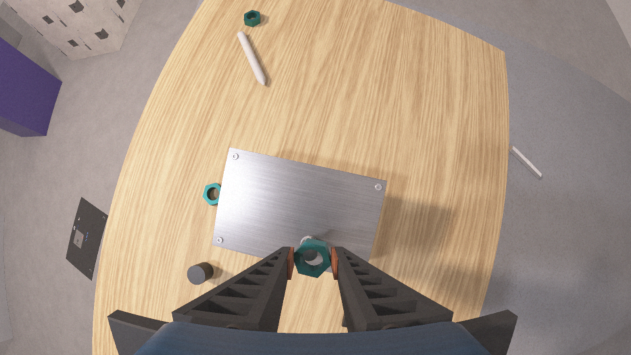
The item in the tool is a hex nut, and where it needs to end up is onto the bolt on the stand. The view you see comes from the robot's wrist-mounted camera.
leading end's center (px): (313, 255)
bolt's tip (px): (308, 252)
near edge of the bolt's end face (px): (308, 243)
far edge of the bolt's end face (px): (308, 261)
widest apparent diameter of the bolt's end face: 19 px
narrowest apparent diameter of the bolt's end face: 18 px
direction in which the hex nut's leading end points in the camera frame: [0.12, -0.01, 0.99]
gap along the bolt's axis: 5 mm
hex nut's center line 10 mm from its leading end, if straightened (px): (313, 260)
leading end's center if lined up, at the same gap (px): (308, 255)
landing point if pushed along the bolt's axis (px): (313, 252)

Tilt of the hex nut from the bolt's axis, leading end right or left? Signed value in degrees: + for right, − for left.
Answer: 7

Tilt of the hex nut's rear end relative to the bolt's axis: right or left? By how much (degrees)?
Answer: left, 7°

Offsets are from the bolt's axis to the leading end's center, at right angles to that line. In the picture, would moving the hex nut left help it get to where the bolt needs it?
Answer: Yes

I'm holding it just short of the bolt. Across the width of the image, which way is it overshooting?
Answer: To the right.
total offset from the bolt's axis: 3 mm
